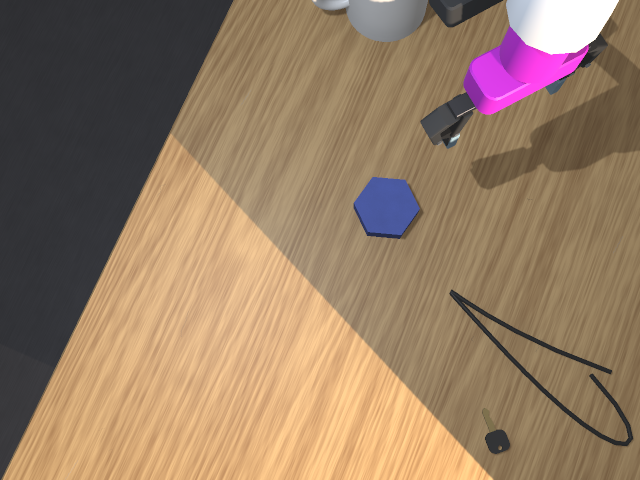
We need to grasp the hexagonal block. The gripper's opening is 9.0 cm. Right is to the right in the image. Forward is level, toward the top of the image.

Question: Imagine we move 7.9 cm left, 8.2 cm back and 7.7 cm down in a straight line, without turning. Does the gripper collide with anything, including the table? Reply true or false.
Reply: false
